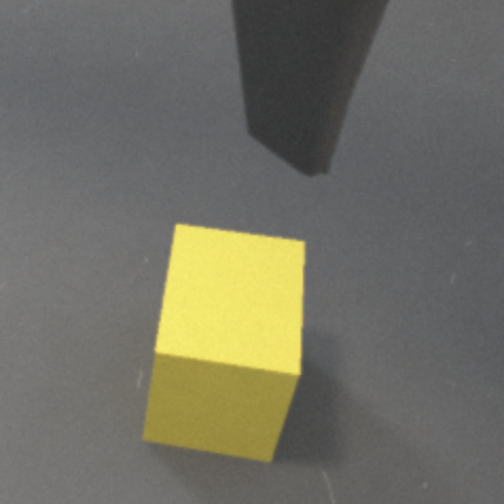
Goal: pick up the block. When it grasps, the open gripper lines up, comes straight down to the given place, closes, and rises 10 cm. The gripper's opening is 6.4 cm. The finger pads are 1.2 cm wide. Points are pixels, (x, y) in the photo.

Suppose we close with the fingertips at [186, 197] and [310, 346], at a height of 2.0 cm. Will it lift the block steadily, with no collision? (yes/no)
no
